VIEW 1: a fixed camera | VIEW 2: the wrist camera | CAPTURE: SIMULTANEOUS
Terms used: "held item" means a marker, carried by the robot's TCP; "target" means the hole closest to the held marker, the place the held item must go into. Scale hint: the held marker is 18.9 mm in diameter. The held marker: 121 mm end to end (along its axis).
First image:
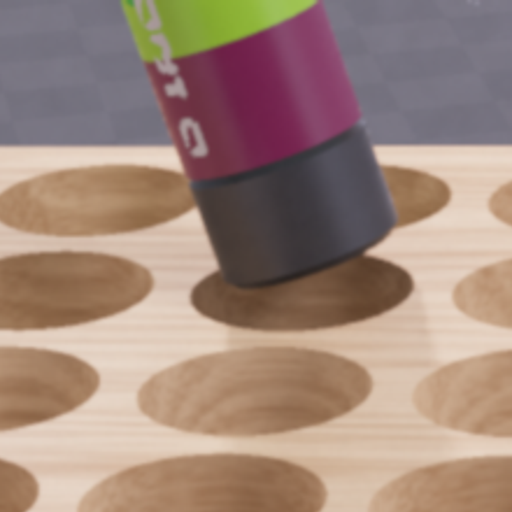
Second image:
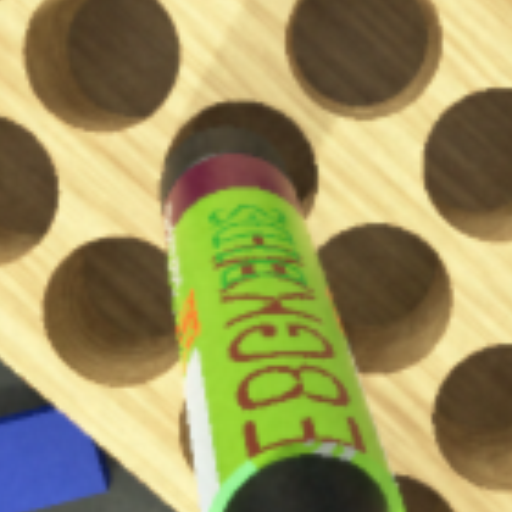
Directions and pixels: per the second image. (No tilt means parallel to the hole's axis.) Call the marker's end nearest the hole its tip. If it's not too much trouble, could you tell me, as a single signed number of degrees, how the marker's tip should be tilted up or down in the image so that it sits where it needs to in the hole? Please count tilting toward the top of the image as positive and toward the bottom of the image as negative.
-15°
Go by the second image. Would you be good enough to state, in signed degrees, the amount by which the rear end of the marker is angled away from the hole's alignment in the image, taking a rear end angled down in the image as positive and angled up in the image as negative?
+15°
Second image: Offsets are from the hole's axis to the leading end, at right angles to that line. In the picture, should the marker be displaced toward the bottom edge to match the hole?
No
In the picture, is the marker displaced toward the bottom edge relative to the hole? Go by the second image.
Yes
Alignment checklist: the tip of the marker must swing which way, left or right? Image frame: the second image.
right
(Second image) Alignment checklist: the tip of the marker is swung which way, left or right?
left
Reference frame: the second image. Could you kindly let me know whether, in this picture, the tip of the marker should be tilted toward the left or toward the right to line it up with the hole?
The tip should be tilted toward the right.
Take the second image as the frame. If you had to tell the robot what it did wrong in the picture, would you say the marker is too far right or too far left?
I'd say it's too far left.
